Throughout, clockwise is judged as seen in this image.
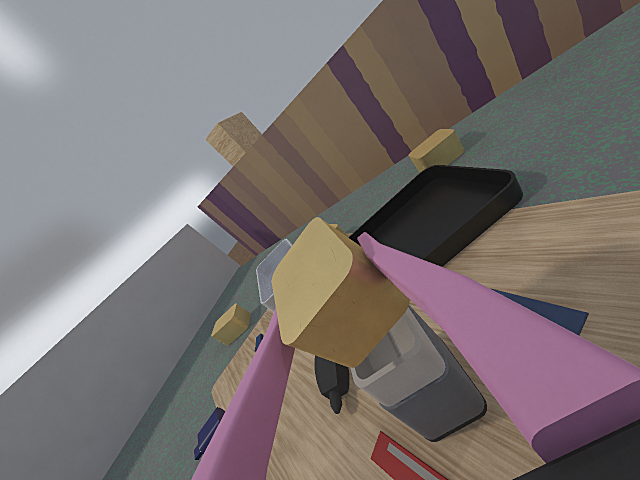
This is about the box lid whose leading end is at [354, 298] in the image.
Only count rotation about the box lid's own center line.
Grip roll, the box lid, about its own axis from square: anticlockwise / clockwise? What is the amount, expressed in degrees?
anticlockwise, 8 degrees
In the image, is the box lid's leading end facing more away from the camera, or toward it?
away
